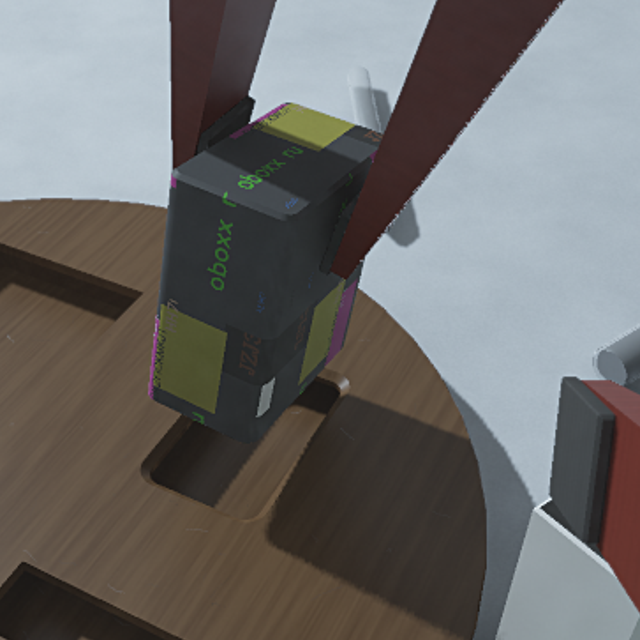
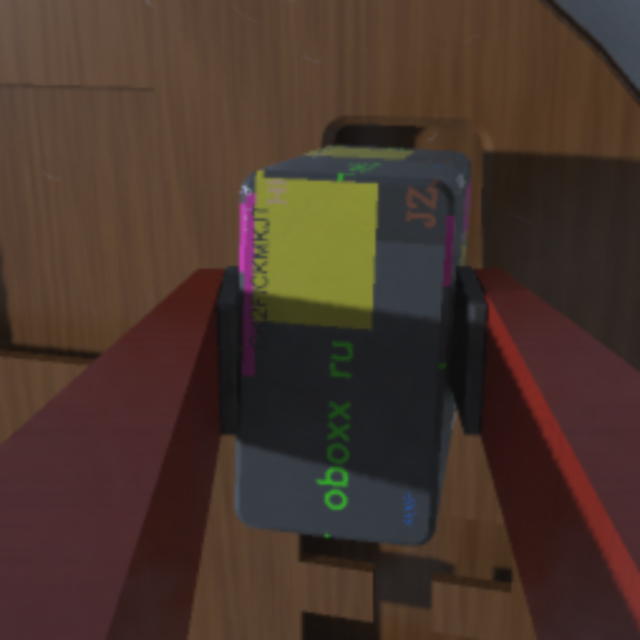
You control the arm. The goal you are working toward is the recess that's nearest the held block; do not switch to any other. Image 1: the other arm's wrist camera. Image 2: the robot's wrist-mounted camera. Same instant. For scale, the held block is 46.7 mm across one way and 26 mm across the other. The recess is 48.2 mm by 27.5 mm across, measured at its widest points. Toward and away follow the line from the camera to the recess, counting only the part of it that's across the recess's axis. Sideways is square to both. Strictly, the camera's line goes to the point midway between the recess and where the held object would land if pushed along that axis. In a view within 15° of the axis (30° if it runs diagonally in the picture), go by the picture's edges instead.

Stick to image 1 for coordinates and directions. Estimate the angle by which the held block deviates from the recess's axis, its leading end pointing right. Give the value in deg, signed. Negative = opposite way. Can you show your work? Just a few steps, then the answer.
Leading end at (250, 370)
50 mm back along its center line: (287, 162)
If it were straight, that would be at (248, 174)
The difference has a component of 39.7 px right
At about 5.29 px/mm, that's 39.7 / 5.29 = 7.5 mm
Its tail end leans asin(7.5 / 50) = 9° that way, so its leading end points left
So: -9
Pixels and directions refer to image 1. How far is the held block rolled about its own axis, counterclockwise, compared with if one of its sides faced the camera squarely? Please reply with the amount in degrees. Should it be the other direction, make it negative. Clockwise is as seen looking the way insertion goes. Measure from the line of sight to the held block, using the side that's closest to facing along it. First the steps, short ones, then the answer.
Across its leading end, its midline runs from (204, 349) to (299, 392)
Square to the camera, that would run from (196, 360) to (304, 380)
So it's rolled about 23° clockwise
So: -23
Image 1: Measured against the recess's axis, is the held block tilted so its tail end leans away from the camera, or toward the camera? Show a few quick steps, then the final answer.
If it were straight, the held block would be seen about 47° from end-on
It's seen about 54° from end-on
Its tail end leans 54 - 47 = 7° away from the camera, so its leading end points toward the camera
So: away
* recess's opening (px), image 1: (248, 425)
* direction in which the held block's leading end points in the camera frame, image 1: [-0.13, 0.79, 0.60]
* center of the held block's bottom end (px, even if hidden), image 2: (388, 283)
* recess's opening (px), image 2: (404, 254)
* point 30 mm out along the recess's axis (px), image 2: (370, 313)
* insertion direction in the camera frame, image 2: [0.26, -0.33, 0.91]
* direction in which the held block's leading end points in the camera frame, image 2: [0.18, -0.18, 0.97]
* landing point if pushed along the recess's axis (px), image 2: (406, 252)
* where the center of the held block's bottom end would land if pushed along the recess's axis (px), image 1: (251, 424)
